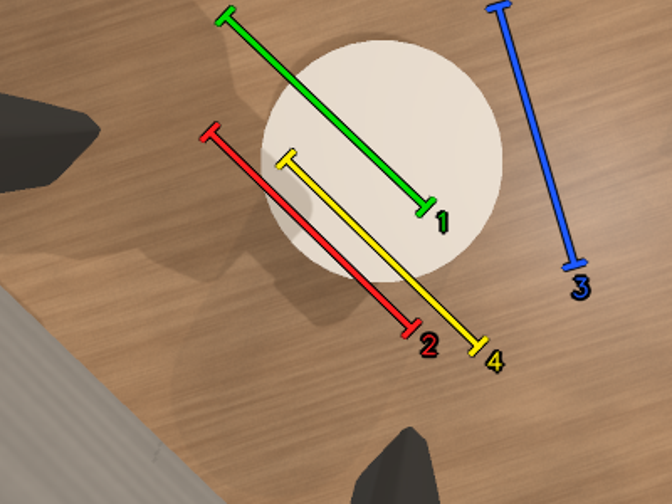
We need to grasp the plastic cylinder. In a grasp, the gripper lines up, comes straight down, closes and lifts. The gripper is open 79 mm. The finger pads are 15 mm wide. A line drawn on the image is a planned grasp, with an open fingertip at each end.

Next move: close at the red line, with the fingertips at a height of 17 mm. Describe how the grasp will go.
It slips out as the fingers close.
